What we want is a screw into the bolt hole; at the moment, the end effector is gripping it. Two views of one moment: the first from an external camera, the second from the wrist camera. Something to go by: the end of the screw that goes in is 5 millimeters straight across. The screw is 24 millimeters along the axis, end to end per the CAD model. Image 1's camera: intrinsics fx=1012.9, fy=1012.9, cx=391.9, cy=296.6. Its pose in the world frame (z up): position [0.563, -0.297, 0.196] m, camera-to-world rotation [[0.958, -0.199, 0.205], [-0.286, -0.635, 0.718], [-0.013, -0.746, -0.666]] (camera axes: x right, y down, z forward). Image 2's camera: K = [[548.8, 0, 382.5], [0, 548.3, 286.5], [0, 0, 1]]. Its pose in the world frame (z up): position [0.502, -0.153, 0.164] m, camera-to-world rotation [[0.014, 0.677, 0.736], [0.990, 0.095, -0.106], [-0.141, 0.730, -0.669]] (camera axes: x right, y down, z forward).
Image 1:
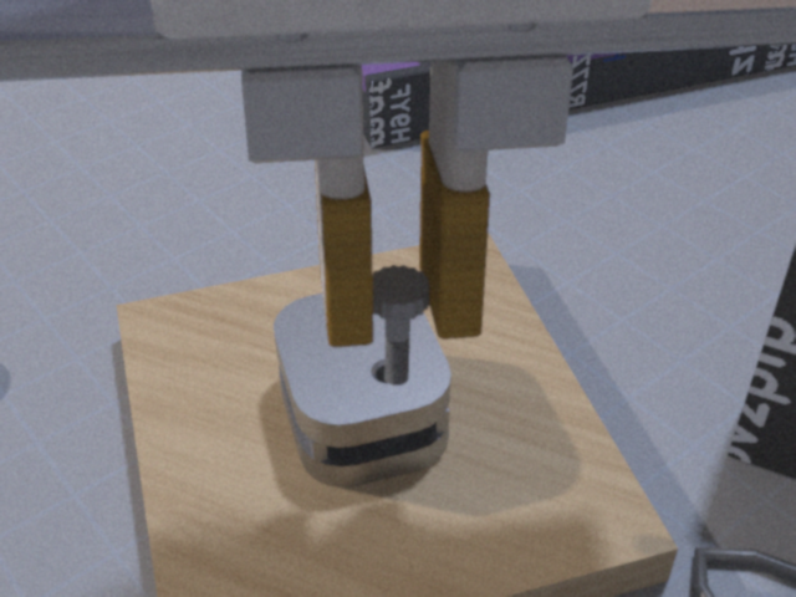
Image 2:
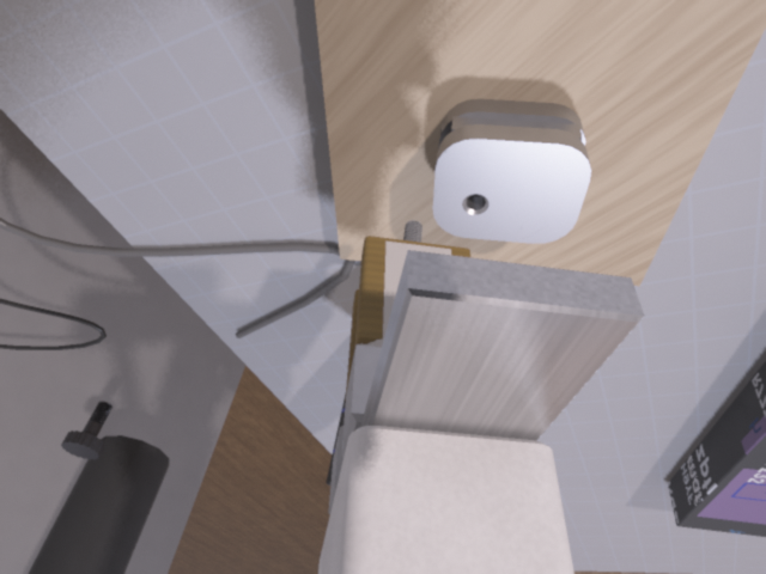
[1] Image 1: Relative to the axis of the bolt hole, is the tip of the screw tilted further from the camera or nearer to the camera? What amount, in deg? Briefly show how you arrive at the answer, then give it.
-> Tip at (396,377)
20 mm back along its center line: (398,301)
If it were straight, that would be at (395,303)
The difference has a component of 2.4 px further from the camera
At about 3.57 px/mm, that's 2.4 / 3.57 = 0.7 mm
Its back end leans asin(0.7 / 20) = 2° that way, so its tip points nearer to the camera
Final answer: nearer, 2 degrees

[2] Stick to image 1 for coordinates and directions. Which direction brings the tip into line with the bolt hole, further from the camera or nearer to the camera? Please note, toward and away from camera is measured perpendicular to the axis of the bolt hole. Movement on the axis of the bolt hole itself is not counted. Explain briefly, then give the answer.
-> Image 1: tip at (396,377), bolt hole at (388,370)
Image 2: tip at (413,226), bolt hole at (475,204)
Let g be the gap along the axis, d the offset away from image 1's camera, and s the offset to the right in image 1
s ≈ 1.7 mm
In image 1 it looks -1.4 mm out along the axis: 0.7 g + 0.72 d = -1.4
In image 2 it looks -16.5 mm across the axis (right is positive): 0.94 d - 0.34 s = -16.5
Solving: g = 15.4 mm, d = -16.9 mm
Final answer: further
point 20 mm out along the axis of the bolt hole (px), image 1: (386,304)
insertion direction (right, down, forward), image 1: [0.01, 0.75, 0.67]
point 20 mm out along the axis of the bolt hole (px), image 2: (473,250)
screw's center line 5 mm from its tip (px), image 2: (412,238)
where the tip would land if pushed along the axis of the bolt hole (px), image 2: (419,192)
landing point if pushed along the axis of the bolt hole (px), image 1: (397,428)

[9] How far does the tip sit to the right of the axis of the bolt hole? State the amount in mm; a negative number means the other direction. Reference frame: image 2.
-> -16.8

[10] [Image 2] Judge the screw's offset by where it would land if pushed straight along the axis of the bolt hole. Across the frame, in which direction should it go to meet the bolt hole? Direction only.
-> right
